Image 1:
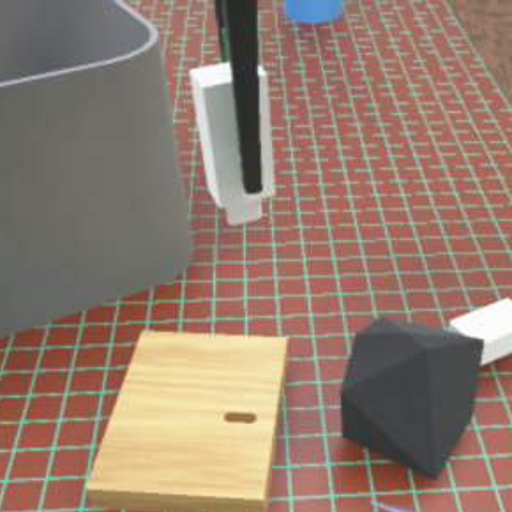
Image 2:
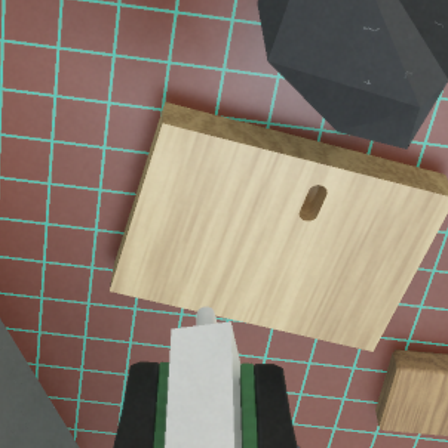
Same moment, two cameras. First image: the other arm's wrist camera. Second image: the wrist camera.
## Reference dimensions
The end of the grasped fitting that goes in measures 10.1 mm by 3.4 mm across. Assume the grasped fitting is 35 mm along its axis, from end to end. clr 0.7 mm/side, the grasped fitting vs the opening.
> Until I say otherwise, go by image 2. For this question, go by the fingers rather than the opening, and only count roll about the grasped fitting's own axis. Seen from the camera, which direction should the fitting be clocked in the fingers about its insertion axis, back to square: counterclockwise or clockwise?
clockwise
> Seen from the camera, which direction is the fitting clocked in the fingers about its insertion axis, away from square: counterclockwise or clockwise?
counterclockwise
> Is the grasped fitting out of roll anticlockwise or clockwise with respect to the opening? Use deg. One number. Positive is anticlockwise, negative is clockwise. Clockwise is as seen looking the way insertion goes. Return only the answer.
27
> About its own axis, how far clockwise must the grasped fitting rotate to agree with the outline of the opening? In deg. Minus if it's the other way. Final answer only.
27
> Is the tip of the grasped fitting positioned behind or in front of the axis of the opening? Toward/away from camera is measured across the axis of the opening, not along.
in front
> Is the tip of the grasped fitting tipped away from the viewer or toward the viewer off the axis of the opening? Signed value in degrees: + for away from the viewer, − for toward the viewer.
-2
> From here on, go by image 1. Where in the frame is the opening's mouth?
(240, 417)
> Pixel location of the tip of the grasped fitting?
(244, 219)
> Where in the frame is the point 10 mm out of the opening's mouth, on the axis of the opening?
(237, 395)
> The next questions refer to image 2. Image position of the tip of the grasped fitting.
(209, 324)
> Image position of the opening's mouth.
(313, 203)
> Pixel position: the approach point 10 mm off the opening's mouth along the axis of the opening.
(317, 228)
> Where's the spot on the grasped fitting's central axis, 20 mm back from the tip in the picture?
(208, 414)
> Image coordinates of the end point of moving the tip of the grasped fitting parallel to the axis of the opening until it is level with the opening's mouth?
(210, 169)
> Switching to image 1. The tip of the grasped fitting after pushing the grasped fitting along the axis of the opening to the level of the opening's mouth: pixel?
(256, 363)
